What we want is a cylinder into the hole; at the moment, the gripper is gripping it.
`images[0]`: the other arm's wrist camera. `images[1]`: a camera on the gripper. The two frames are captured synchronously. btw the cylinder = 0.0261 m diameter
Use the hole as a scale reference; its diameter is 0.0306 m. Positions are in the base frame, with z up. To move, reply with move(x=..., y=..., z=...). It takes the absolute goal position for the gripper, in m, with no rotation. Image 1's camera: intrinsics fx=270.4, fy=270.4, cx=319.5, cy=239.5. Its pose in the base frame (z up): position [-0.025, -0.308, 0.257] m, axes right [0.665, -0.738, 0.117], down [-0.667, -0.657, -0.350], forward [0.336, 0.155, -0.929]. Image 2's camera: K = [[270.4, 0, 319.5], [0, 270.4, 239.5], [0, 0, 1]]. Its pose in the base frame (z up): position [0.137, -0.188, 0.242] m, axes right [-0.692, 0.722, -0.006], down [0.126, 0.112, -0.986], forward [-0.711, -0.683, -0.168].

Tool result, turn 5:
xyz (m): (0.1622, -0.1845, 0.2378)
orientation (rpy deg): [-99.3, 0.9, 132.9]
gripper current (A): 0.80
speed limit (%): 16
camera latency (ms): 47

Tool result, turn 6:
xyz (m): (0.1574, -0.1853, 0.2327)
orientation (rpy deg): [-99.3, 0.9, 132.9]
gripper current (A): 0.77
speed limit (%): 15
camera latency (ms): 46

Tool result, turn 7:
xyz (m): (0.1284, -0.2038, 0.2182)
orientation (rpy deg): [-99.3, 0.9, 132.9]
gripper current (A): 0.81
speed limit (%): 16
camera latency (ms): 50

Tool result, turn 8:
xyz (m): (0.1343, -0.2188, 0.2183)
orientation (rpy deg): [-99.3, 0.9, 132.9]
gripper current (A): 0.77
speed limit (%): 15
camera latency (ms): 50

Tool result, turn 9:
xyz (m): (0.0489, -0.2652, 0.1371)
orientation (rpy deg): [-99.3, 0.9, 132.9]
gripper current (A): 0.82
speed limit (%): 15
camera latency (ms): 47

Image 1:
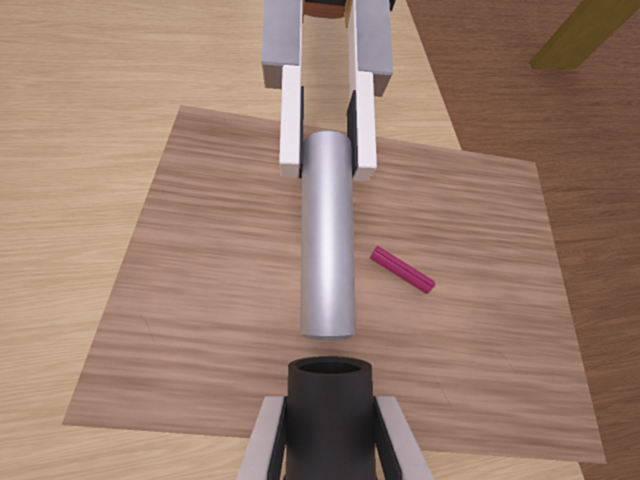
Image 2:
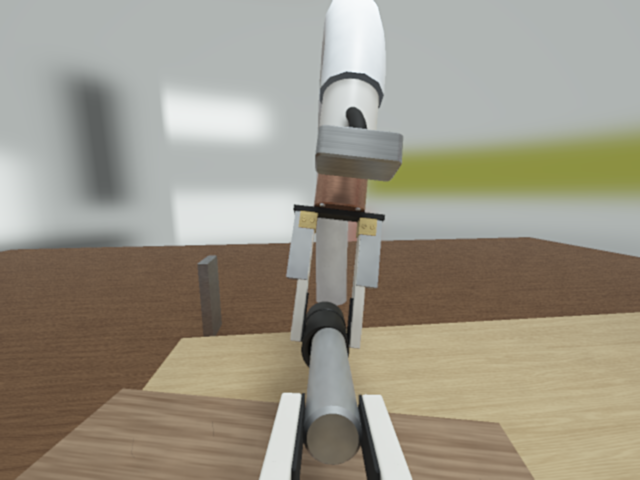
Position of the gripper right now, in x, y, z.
(0.0489, -0.2652, 0.1371)

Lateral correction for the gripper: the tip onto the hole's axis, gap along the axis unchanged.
move(x=0.0519, y=-0.2659, z=0.1253)
